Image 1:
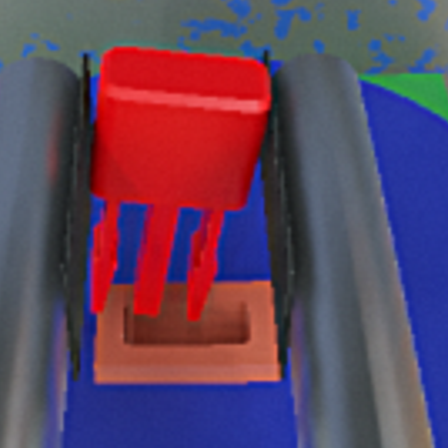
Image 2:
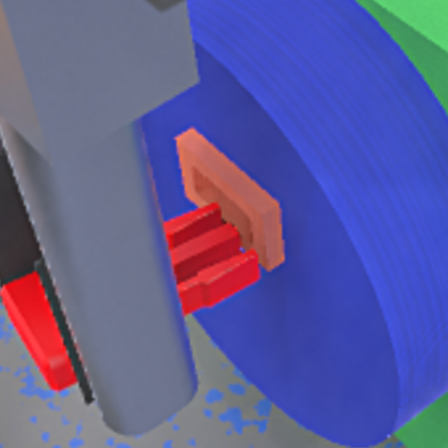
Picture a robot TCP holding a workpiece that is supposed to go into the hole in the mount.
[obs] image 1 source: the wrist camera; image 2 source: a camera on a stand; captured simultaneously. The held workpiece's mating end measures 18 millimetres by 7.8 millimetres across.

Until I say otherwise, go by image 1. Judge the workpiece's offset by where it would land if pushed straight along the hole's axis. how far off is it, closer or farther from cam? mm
farther, 4.2 mm

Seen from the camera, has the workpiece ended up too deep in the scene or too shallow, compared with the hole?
Too deep

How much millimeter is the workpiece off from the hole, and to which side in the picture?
6.1 mm to the left

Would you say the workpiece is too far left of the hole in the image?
Yes

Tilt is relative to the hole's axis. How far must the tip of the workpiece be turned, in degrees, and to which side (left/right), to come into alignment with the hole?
8 degrees, right

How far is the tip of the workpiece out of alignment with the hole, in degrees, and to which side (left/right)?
8 degrees, left

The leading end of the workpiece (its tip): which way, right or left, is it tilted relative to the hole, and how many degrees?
Left, 8°
